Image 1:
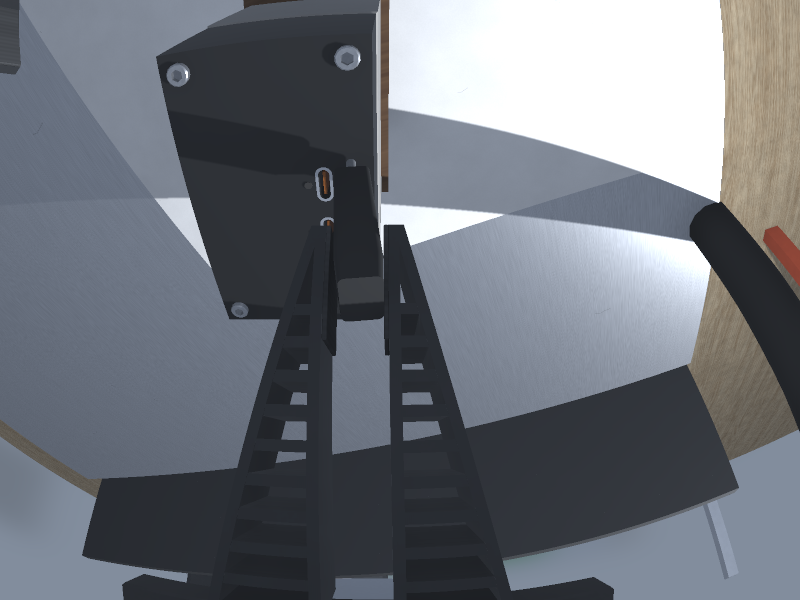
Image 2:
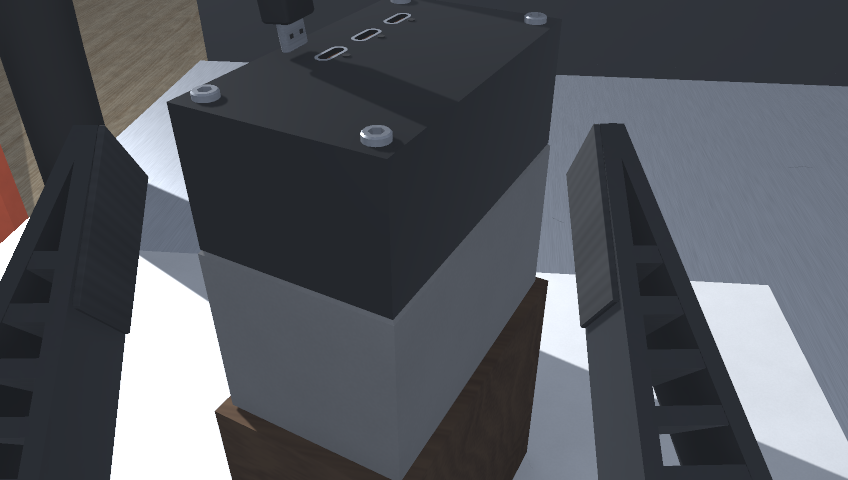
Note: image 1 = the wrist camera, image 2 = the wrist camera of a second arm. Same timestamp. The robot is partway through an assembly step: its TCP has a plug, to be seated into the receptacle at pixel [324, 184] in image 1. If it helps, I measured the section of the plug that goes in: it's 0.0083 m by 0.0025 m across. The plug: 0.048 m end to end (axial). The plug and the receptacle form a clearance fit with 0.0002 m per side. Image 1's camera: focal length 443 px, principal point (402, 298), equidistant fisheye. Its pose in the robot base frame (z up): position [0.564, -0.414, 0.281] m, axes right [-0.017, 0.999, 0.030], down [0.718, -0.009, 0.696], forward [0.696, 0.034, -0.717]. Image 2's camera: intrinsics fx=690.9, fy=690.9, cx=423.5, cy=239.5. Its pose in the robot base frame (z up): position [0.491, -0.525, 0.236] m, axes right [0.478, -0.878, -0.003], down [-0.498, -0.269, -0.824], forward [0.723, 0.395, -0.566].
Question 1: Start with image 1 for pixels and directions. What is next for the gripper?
Swing the plug's tail end 4.9° to the left and 3.7° away from the viewer, pivoting on its tip. Shift the plug 6.3 mm to the left and 5.5 mm away from the viewer. Then push it straight in.
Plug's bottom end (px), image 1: (351, 173)
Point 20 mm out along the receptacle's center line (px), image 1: (314, 228)
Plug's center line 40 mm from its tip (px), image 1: (359, 269)
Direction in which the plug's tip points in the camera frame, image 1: [-0.13, -0.66, 0.74]
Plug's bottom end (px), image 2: (295, 47)
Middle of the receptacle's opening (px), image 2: (331, 53)
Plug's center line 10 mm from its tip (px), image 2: (285, 4)
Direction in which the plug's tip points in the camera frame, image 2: [0.11, 0.82, 0.56]
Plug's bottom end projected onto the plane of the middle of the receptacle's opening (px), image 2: (295, 53)
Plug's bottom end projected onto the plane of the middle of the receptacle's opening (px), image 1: (351, 170)

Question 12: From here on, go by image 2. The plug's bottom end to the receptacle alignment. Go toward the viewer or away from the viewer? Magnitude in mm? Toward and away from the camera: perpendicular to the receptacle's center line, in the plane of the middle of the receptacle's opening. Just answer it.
Toward, 1.4 mm

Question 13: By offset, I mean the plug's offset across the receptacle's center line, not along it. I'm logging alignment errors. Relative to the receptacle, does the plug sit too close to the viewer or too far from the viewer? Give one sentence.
It sits too far from the viewer.
